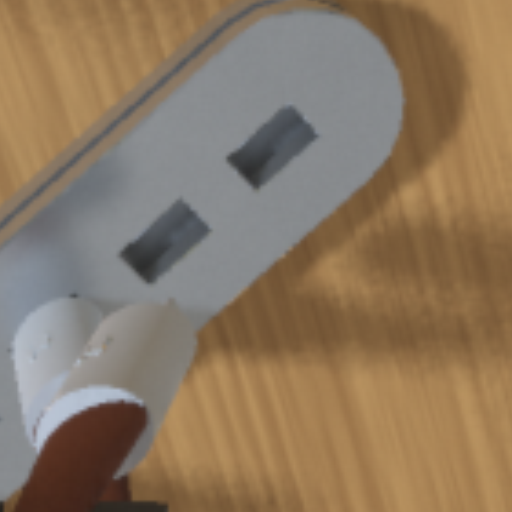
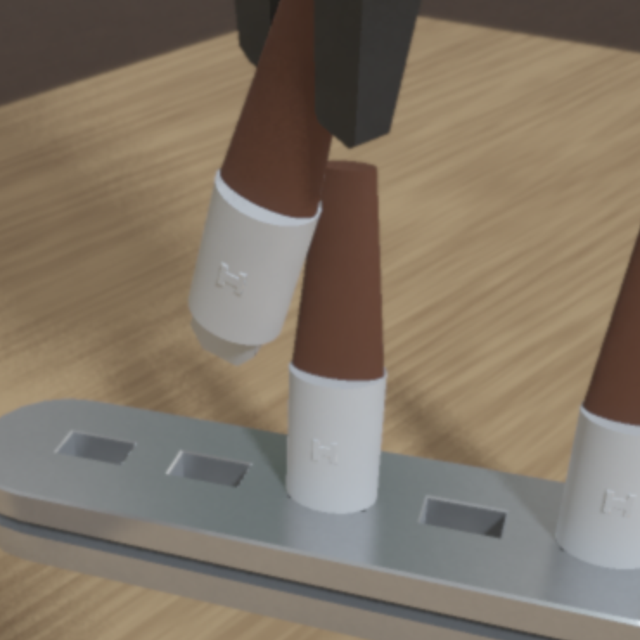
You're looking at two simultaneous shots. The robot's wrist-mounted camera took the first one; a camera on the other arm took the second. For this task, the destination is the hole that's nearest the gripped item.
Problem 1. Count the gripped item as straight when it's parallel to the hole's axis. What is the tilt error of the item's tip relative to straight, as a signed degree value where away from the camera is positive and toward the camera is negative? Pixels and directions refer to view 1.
+8°
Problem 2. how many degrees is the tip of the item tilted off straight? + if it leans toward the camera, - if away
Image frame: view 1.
-8°
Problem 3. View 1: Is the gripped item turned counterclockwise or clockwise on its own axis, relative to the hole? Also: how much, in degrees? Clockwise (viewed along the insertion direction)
8 deg clockwise
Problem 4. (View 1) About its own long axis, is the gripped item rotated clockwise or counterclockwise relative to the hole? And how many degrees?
8 deg clockwise
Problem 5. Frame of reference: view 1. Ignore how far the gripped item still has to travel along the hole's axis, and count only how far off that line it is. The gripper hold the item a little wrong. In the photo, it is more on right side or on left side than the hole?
Left side
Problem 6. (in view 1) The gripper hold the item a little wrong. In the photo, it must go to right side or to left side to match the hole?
Right side
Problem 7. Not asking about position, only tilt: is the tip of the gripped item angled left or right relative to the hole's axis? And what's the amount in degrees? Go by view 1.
21 deg right
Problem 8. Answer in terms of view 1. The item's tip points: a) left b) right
b
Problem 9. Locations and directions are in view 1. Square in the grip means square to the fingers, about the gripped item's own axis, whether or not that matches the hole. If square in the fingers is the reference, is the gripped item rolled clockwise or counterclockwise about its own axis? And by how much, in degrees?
32 deg counterclockwise
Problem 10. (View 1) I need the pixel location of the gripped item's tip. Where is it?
[158, 318]
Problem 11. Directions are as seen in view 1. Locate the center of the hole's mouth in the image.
[165, 243]
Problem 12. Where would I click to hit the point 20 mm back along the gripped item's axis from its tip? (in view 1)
[112, 401]
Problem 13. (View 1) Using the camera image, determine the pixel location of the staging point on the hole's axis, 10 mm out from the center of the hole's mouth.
[179, 274]
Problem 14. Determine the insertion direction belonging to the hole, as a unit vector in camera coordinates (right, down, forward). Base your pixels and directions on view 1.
[-0.25, -0.32, 0.91]
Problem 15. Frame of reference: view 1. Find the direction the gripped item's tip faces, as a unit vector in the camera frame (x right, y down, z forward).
[0.13, -0.32, 0.94]
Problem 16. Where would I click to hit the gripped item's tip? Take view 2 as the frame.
[224, 351]
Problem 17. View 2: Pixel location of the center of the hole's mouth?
[209, 468]
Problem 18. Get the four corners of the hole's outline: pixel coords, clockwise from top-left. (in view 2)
[182, 451], [250, 463], [237, 486], [167, 473]
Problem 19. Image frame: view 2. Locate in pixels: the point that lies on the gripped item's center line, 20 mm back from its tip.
[255, 238]
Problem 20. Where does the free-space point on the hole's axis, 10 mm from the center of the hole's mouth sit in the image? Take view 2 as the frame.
[207, 409]
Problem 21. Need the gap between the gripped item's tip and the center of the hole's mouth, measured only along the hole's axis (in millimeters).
21
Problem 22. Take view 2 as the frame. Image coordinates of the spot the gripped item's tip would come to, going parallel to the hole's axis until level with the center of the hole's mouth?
[226, 482]
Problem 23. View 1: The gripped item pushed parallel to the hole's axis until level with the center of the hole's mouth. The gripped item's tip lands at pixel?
[131, 248]
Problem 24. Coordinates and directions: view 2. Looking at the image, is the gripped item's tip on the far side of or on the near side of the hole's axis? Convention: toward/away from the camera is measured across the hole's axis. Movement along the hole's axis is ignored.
Near side
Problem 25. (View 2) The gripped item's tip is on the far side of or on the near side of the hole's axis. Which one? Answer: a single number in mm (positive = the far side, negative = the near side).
-3
